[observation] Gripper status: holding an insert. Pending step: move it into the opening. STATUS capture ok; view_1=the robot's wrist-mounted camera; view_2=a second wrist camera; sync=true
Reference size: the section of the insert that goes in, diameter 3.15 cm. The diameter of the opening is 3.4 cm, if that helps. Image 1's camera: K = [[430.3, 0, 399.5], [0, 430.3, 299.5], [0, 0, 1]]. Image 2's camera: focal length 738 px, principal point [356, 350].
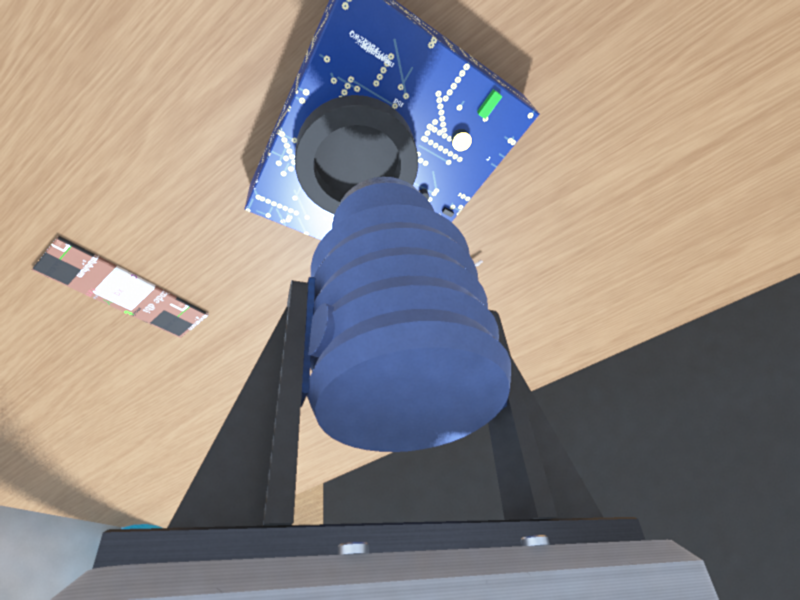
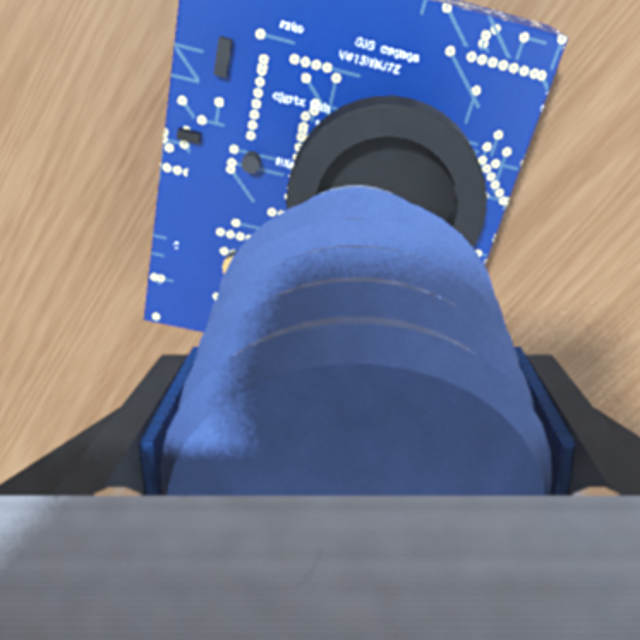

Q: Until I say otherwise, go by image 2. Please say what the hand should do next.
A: Shift the insert 7 mm right. Then guide it straight in.
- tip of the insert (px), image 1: [382, 215]
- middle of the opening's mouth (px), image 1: [357, 168]
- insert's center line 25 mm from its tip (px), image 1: [390, 262]
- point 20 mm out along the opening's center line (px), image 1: [361, 196]
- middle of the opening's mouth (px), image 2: [386, 208]
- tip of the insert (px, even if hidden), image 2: [356, 257]
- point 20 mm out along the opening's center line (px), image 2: [389, 241]
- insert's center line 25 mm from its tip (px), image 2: [356, 316]
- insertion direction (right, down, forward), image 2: [0.00, -0.52, 0.85]
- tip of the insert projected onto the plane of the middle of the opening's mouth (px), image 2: [356, 207]
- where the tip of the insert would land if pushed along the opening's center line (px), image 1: [375, 172]

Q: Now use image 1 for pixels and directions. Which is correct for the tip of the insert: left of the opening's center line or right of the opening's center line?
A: right
